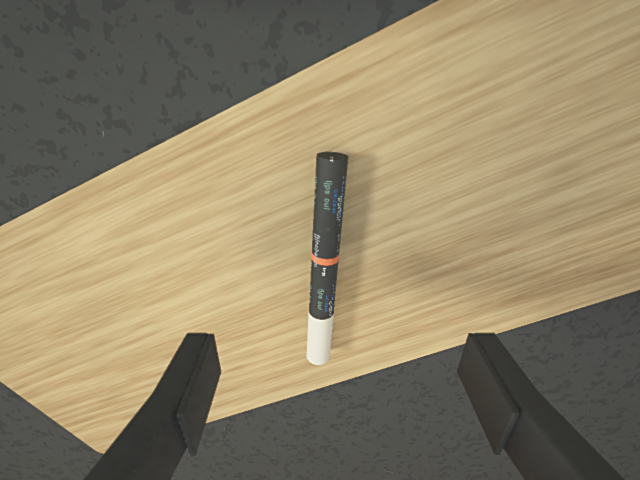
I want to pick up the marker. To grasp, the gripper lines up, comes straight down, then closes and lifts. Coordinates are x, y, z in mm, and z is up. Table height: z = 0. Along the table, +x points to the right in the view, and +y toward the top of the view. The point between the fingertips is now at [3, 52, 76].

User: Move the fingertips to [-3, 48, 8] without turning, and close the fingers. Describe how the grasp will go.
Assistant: It's held firmly, and lifts cleanly.

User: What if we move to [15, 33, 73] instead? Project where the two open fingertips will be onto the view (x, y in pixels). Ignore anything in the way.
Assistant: [253, 378] and [476, 378]
